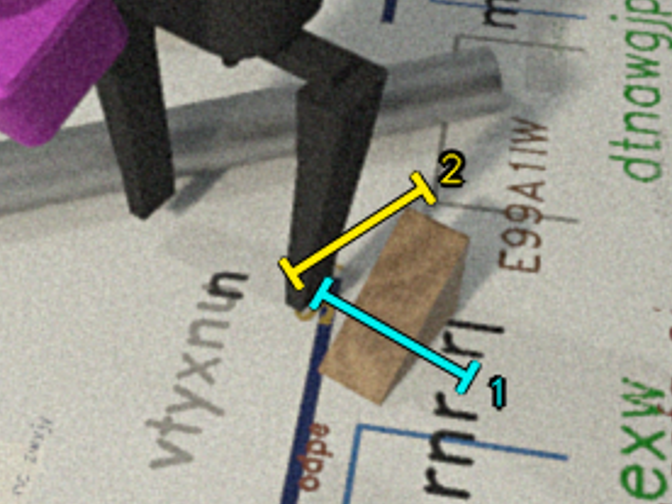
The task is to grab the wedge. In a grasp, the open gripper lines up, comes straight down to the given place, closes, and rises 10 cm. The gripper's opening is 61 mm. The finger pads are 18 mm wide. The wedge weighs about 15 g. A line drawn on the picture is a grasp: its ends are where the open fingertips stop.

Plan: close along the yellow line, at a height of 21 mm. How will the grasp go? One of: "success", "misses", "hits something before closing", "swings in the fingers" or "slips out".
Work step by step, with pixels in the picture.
Open fingertips: (291, 273) and (423, 188)
Way in: clear.
Between the pads: nothing. They close 4 mm to the side of it.
Answer: misses
